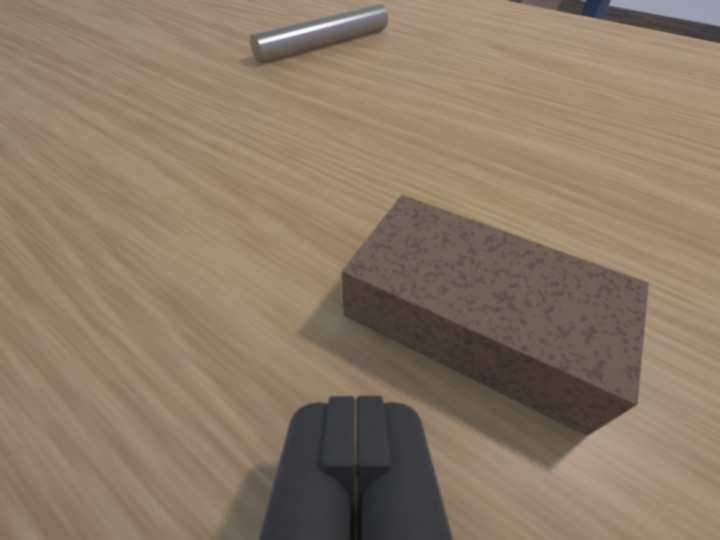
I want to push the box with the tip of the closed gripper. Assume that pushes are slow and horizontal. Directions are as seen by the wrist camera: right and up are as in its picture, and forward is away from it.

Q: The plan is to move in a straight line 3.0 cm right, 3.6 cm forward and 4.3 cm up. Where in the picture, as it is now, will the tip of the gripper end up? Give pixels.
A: (449, 258)

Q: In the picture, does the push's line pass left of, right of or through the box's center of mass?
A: Left of it

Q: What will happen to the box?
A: It slides, and turns clockwise by about 35° (seen from above).

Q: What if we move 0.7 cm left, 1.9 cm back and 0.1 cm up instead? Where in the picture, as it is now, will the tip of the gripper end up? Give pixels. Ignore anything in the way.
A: (316, 490)

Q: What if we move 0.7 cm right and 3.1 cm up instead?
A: (387, 304)
